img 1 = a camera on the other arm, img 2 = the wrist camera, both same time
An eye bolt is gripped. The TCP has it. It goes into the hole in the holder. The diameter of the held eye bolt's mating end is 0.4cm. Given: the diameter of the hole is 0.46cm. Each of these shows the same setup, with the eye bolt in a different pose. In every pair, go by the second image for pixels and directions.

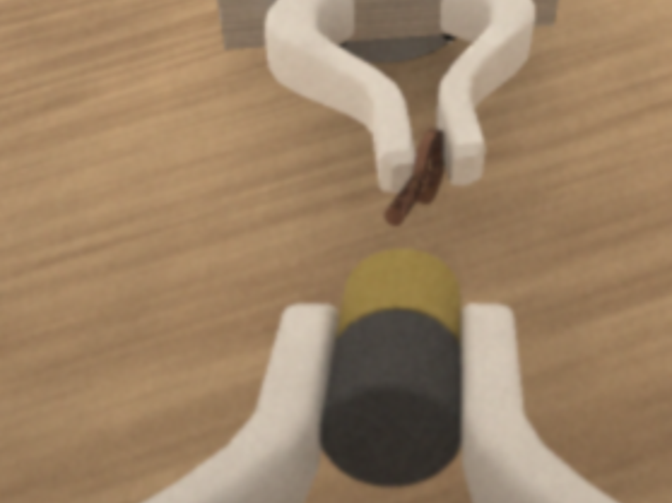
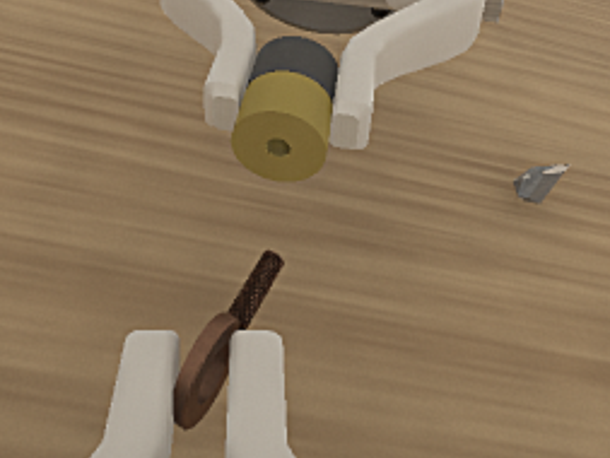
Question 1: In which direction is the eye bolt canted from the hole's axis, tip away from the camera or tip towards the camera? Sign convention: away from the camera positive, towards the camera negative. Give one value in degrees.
-7
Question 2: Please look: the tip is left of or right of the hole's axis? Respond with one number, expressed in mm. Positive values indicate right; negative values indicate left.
3.6
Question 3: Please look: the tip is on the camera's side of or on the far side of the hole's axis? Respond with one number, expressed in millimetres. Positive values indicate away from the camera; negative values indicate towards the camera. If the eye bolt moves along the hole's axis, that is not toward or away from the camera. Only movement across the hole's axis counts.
2.2
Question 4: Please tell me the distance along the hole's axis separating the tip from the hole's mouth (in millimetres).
22.0

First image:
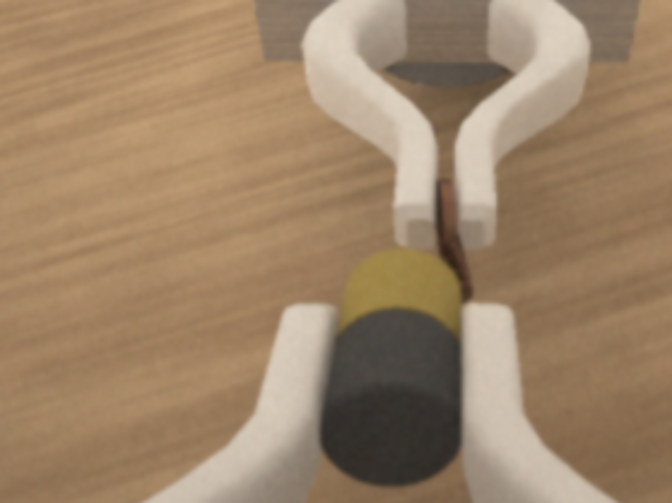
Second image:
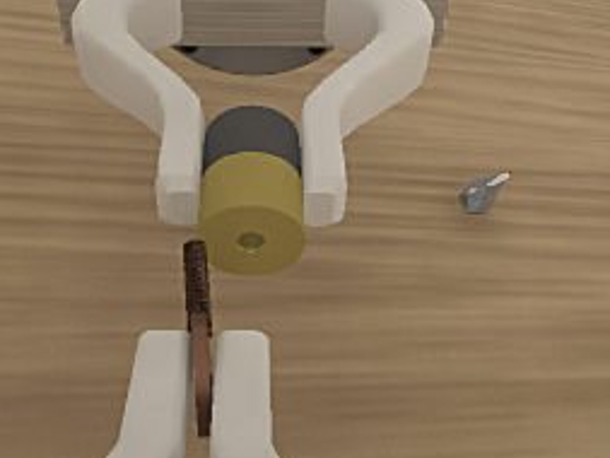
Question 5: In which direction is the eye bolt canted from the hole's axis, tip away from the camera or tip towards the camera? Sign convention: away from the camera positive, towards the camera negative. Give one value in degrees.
-6
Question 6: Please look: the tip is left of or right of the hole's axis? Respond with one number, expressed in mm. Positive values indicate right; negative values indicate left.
-9.4
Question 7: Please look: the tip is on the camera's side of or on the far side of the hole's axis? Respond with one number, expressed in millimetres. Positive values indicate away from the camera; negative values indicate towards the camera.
0.6
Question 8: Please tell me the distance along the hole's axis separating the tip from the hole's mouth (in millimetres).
0.5

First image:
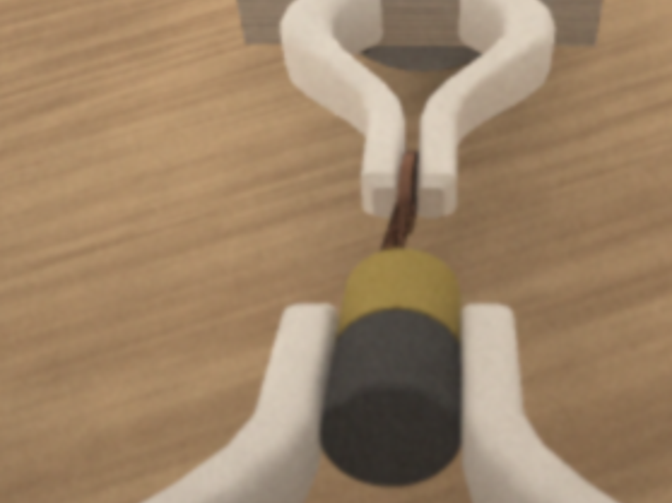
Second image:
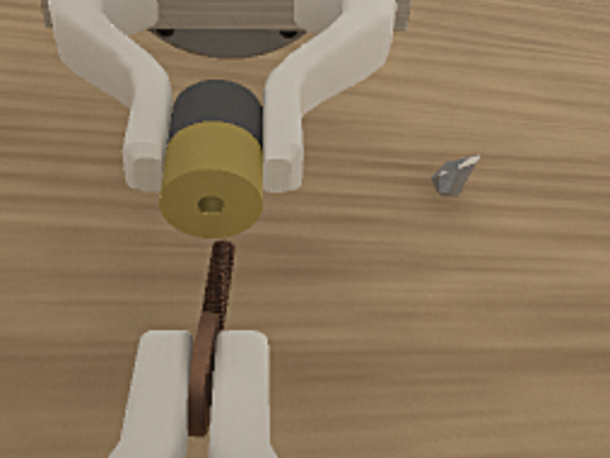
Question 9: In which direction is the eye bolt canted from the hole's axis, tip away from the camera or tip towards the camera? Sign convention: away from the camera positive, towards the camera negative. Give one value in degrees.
-5
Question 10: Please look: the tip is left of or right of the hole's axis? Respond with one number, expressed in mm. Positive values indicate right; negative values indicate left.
2.7
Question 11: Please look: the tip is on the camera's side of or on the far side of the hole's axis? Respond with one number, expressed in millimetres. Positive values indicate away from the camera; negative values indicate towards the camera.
-0.3
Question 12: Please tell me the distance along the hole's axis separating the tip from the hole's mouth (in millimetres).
8.6

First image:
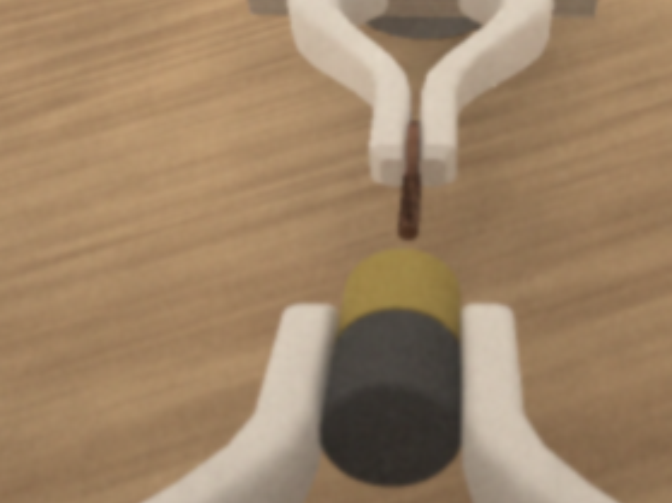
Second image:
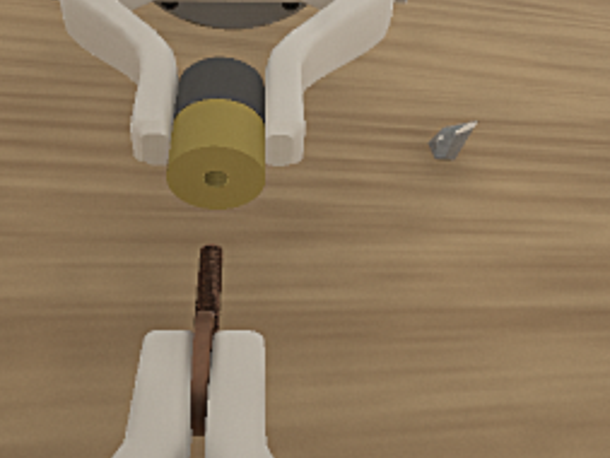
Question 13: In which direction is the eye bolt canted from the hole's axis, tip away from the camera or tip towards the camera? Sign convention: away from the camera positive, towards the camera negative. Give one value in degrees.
4
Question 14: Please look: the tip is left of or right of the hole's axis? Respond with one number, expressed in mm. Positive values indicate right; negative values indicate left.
0.0
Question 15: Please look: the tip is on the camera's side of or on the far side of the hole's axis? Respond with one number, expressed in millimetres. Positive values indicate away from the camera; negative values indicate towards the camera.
0.1
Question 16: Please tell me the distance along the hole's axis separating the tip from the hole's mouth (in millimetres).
14.7
